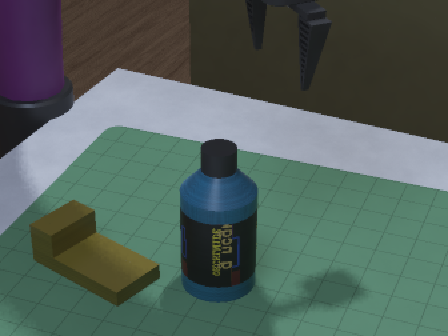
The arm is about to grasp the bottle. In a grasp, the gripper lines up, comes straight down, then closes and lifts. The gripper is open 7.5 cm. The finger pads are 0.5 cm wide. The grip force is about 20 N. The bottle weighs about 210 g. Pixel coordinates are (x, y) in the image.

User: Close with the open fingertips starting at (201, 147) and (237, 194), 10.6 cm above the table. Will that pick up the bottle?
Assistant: Yes
